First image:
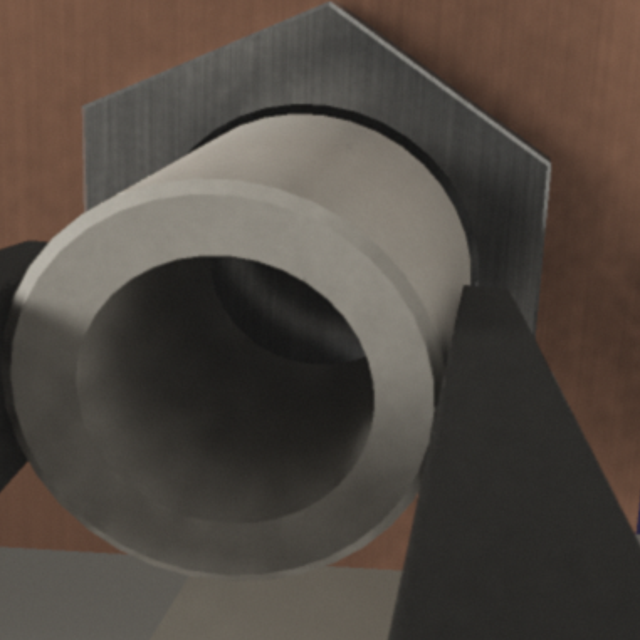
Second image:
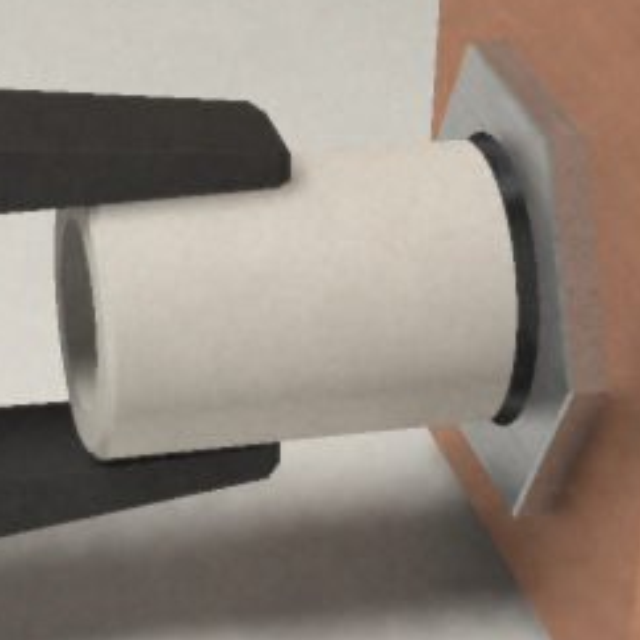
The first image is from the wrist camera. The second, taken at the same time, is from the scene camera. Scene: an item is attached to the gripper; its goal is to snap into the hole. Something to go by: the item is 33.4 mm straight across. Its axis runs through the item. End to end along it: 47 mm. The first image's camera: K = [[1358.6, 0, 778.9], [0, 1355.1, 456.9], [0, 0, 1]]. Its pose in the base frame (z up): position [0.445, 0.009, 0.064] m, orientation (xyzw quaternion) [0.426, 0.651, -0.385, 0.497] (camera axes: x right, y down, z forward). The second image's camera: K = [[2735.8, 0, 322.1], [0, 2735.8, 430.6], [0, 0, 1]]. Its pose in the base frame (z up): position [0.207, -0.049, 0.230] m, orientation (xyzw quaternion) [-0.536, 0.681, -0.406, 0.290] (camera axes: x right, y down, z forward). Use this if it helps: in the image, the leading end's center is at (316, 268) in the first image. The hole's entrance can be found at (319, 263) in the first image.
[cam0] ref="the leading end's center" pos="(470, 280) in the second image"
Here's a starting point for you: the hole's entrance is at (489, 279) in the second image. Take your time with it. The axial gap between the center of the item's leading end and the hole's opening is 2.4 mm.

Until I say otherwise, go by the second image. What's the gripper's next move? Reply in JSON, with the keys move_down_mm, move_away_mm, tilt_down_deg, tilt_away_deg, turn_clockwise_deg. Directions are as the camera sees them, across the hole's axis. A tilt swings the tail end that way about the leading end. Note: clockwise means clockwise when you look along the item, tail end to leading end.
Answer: {"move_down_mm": 0.0, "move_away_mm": 0.0, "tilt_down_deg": 0, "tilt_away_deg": 0, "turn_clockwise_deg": 0}
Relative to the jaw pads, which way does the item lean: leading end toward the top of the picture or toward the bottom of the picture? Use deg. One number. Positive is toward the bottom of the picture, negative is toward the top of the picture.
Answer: 0.2
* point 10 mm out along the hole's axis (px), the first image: (306, 283)
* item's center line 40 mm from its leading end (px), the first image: (246, 369)
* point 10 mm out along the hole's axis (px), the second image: (409, 286)
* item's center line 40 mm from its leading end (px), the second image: (139, 309)
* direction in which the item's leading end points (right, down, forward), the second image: [0.96, -0.09, 0.25]
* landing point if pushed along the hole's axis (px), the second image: (489, 279)
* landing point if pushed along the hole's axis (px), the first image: (319, 264)
